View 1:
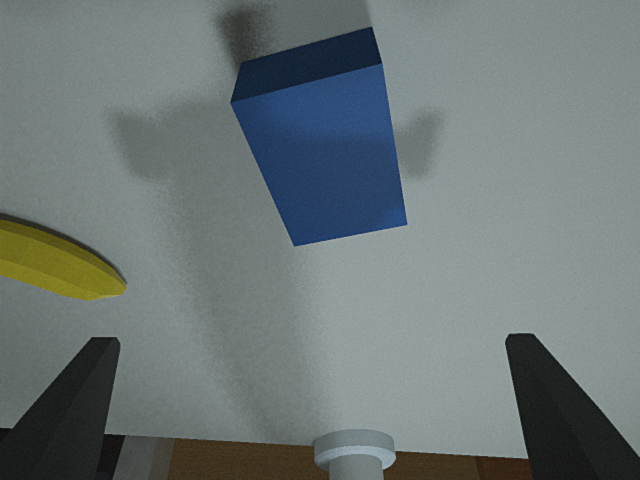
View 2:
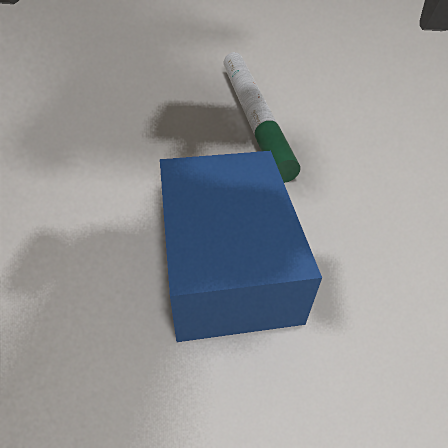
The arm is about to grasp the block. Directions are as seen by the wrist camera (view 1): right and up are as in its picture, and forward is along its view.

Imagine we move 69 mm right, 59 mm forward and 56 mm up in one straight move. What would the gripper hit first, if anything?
The block

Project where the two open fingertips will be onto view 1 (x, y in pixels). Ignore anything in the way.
(352, 171) and (610, 170)

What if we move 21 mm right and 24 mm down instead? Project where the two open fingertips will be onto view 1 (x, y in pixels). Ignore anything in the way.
(195, 425) and (582, 420)
